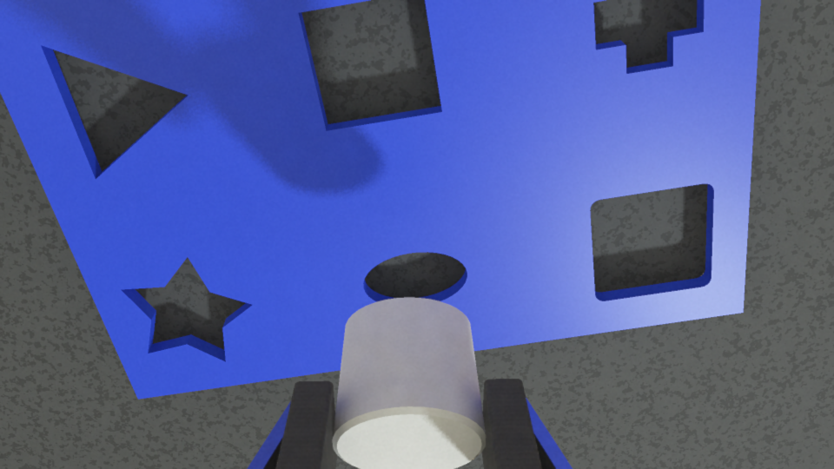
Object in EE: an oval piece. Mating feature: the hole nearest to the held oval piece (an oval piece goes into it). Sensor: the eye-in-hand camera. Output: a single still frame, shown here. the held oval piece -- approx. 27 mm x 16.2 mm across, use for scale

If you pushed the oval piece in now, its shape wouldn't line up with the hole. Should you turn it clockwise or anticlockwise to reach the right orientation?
Turn it anticlockwise.
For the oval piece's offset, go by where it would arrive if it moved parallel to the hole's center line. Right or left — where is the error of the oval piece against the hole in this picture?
Left
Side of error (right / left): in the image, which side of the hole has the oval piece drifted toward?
Left
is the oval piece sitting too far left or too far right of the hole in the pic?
too far left
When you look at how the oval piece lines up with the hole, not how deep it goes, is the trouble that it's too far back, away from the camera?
No
